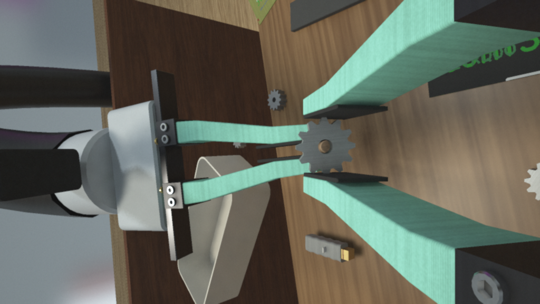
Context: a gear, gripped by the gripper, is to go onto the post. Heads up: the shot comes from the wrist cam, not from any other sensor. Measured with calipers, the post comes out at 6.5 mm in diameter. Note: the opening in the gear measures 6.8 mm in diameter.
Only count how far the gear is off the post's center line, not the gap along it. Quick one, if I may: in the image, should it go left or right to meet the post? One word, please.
right
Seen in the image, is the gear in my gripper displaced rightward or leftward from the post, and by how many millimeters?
Leftward, 2.3 mm
